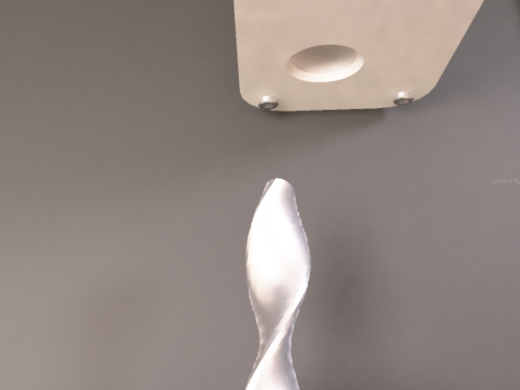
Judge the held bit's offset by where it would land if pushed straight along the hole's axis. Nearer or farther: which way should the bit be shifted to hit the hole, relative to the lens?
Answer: Farther
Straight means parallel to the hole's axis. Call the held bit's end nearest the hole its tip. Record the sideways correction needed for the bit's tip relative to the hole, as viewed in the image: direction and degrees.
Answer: Left, 4°
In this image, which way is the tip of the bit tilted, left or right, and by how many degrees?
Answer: Right, 4 degrees
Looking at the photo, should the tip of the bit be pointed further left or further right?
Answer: It should be pointed further left.
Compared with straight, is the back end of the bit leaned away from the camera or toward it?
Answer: Toward the camera
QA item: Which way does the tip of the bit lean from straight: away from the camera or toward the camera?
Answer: The tip leans 5° away from the camera.
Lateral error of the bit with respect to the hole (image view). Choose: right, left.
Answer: Left
